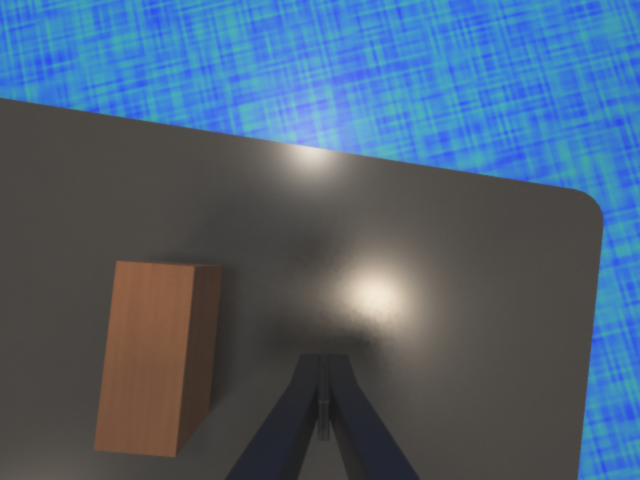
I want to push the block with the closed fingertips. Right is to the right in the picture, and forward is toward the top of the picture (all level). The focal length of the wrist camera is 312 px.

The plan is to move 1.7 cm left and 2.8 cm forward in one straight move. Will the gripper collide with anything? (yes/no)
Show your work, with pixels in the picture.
Path of the gripper's tip: (323, 369) to (283, 301)
Height above the table: 1.3 cm to 1.3 cm
Nothing is in the way.
Answer: no
